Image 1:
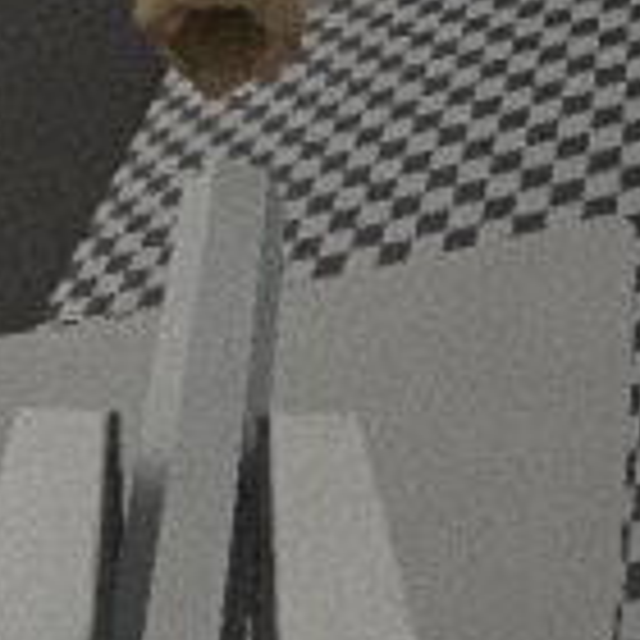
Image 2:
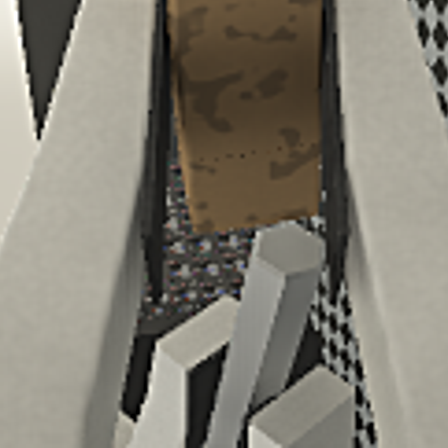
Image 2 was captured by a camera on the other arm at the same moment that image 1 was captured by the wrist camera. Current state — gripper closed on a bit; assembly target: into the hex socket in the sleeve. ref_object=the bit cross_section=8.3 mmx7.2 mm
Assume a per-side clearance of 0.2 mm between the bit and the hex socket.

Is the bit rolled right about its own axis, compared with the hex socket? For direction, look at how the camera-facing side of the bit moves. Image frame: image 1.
yes
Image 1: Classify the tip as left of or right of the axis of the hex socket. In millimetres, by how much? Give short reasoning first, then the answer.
Tip at [235, 193], hex socket at [219, 41]
Gap along the axis ≈ 13.3 mm
Pushed straight in, it lands at [233, 78]
Its miss has a component of 13.0 px right
Scale that way ≈ 11.77 px/mm
Offset = 13.0 / 11.77 = 1.1 mm
So: right, 1.1 mm
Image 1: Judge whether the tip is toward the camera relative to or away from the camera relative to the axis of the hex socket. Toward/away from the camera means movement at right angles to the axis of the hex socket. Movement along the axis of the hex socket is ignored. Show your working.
Image 1: tip at [235, 193], hex socket at [219, 41]
Image 2: tip at [290, 248], hex socket at [247, 187]
Let g be the gap along the axis, d the offset away from image 1's camera, and s the offset to the right in image 1
s ≈ 1.1 mm
In image 1 it looks 12.1 mm out along the axis: 0.67 g + 0.74 d - 0.01 s = 12.1
In image 2 it looks 6.8 mm out along the axis: 0.62 g - 0.51 d + 0.59 s = 6.8
Solving: g = 13.4 mm, d = 4.2 mm
So: away
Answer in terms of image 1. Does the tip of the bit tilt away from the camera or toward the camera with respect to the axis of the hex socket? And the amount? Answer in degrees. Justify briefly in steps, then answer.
If it were straight, the bit would be seen about 48° from end-on
It's seen about 41° from end-on
Its rear end leans 48 - 41 = 7° toward the camera, so its tip points away from the camera
So: away, 7°
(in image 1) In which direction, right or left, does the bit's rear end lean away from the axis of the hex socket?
left
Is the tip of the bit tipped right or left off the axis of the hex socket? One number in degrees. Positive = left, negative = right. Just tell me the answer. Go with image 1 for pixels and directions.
-5
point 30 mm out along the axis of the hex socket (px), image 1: [221, 331]
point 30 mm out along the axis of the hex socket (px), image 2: [255, 345]
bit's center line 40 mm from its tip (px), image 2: [239, 423]
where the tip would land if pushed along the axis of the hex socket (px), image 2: [289, 169]
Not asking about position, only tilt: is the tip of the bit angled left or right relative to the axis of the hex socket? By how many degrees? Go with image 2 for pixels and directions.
right, 9°
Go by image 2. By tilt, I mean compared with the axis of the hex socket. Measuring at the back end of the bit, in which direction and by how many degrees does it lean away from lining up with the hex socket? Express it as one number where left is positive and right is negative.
+9°
